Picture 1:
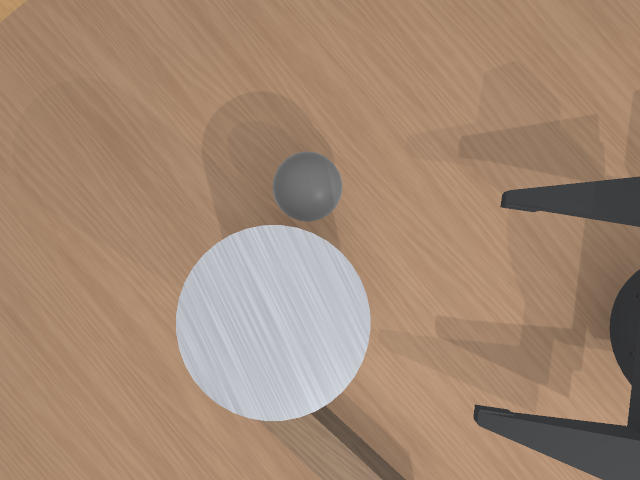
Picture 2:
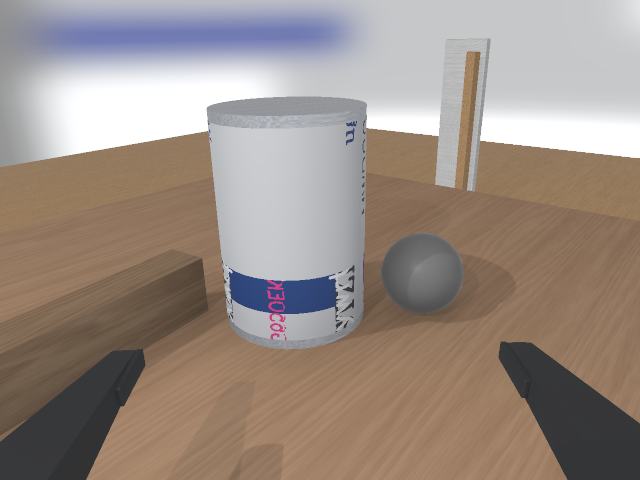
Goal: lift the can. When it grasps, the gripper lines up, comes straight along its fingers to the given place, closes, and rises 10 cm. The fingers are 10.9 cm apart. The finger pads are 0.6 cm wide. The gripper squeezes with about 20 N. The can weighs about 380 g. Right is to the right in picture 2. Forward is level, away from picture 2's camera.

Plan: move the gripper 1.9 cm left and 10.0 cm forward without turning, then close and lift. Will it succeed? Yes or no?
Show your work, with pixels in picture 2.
Open fingertips: [174, 237] and [393, 233]
Their height above the table: 4.8 cm
Way in: clear.
The fingers overlap it by 2.8 cm from their tips.
Width at the pads: 7.0 cm
Once gripped, the pads press on it about 15° from head-on.
Weight: about 380 g
Center of mass: [291, 216]
The pads can hold that.
Answer: Yes

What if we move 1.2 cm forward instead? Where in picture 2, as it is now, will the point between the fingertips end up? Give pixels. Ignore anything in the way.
[321, 332]

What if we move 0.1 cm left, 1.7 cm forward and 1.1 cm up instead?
[319, 296]

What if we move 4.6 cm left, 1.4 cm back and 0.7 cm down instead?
[162, 403]

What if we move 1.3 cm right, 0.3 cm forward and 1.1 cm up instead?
[363, 316]

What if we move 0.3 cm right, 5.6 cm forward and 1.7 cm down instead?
[329, 308]

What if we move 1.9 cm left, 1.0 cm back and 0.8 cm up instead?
[253, 352]

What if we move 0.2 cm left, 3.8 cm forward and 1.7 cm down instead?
[316, 332]
